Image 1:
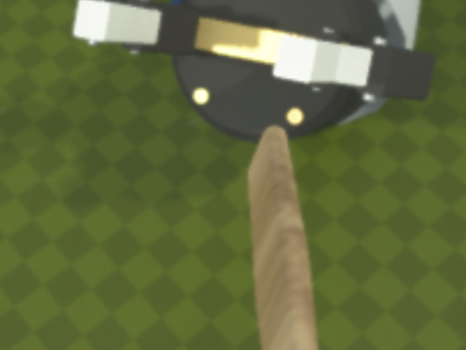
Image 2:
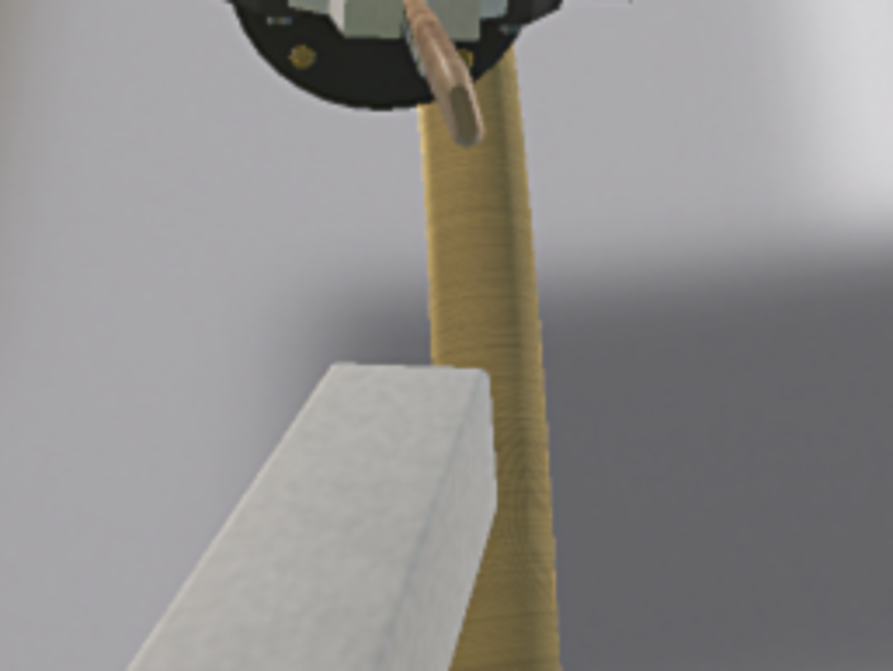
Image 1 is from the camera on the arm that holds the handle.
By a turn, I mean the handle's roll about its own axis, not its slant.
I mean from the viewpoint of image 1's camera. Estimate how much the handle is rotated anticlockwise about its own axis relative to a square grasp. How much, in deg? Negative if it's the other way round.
-19

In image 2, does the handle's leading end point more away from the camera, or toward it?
toward
